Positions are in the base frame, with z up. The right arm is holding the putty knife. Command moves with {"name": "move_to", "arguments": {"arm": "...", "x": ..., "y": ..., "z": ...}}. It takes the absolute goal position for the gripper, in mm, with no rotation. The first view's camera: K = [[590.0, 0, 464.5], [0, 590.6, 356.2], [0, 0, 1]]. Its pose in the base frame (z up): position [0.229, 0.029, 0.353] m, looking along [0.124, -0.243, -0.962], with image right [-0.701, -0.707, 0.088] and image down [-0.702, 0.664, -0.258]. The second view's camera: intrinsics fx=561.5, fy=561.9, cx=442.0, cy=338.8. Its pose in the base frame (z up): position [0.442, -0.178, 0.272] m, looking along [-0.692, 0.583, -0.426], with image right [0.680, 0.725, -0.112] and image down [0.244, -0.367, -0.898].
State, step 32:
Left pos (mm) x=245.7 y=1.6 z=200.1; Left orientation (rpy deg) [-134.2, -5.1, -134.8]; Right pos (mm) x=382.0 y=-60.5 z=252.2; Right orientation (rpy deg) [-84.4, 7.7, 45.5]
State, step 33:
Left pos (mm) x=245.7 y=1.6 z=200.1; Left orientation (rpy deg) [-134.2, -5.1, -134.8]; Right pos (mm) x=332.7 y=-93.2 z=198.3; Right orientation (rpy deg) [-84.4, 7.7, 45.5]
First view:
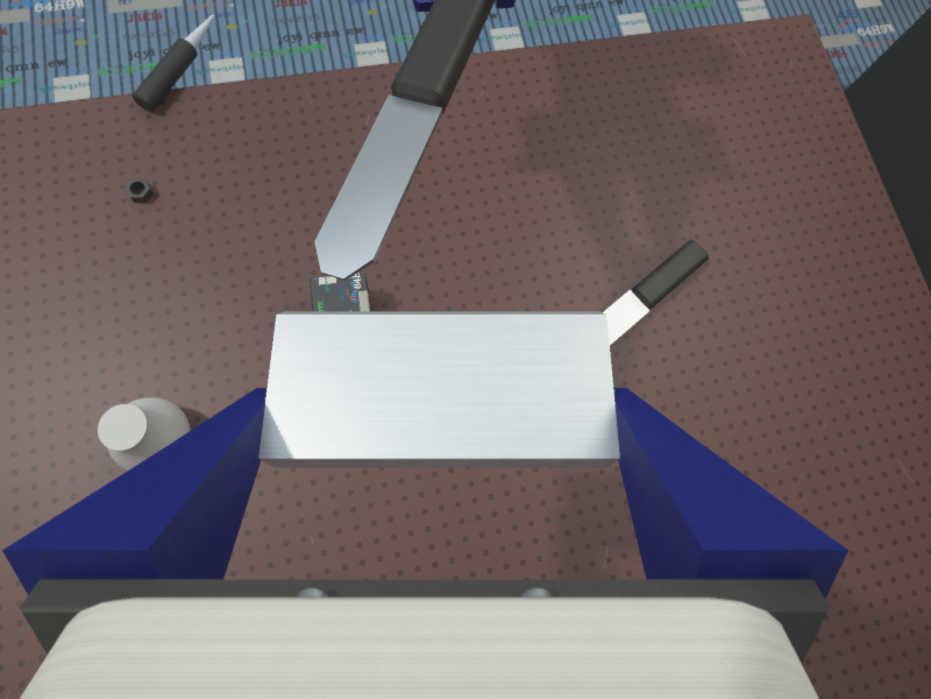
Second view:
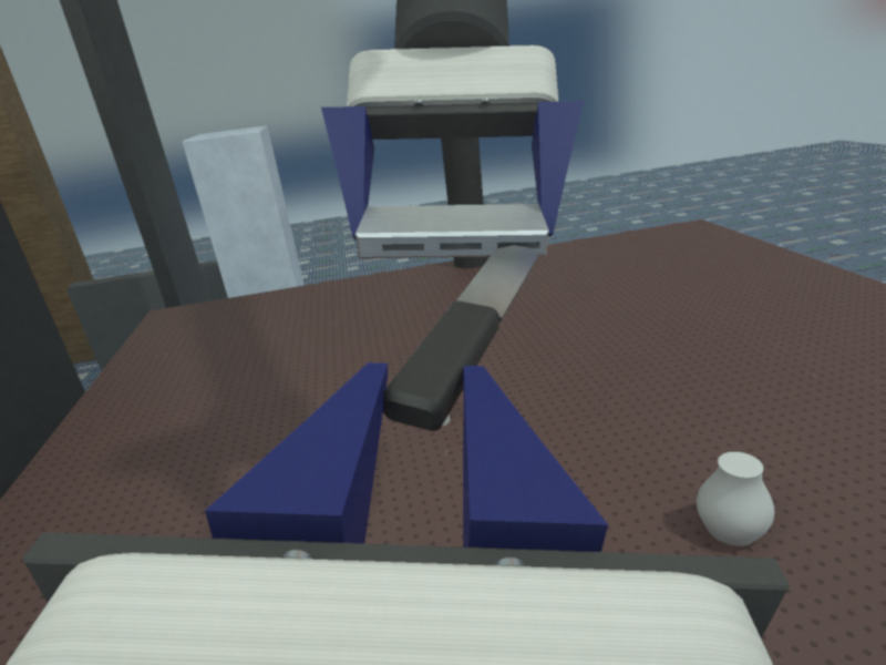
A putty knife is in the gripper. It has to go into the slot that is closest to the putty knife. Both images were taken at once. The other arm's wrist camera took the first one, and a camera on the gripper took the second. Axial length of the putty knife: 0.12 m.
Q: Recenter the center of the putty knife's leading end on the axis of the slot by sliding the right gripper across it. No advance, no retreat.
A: {"name": "move_to", "arguments": {"arm": "right", "x": 332.2, "y": -93.2, "z": 194.8}}

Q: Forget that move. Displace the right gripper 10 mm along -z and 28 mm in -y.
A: {"name": "move_to", "arguments": {"arm": "right", "x": 332.7, "y": -121.2, "z": 188.3}}

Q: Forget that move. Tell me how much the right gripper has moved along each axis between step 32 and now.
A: x=-49.3 y=-32.7 z=-53.9
